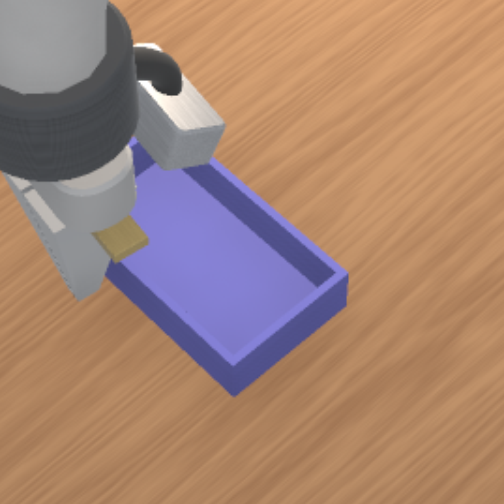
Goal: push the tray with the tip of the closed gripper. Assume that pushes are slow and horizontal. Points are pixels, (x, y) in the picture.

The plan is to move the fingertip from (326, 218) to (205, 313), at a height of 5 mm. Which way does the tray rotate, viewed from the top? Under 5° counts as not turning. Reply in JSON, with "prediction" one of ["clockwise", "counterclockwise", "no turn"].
{"prediction": "clockwise"}
